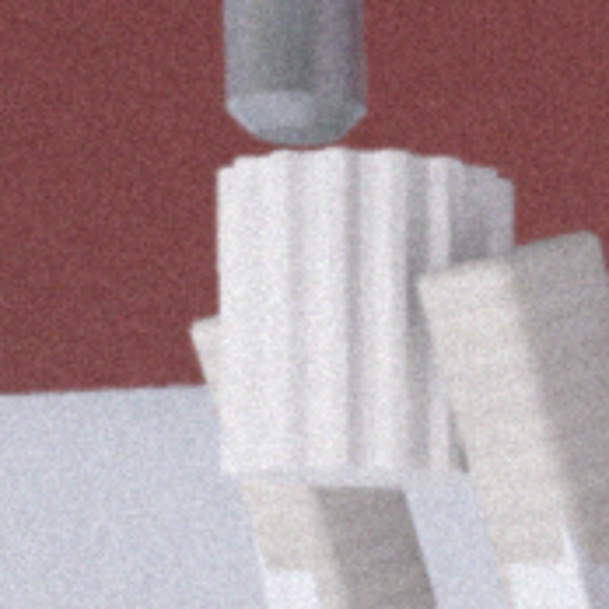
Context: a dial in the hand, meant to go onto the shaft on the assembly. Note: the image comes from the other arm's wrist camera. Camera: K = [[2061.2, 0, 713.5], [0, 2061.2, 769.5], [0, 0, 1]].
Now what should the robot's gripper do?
Move the dial 4 mm to the left and 5 mm nearer to the camera. Then guide it straight on.
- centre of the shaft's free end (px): [297, 136]
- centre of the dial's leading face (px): [366, 182]
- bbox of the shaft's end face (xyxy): [254, 126, 339, 145]
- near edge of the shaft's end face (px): [296, 126]
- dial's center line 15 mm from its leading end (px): [368, 409]
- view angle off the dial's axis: 78°
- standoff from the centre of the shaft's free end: 2 mm
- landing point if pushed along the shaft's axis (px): [366, 156]
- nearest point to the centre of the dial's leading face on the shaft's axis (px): [297, 163]
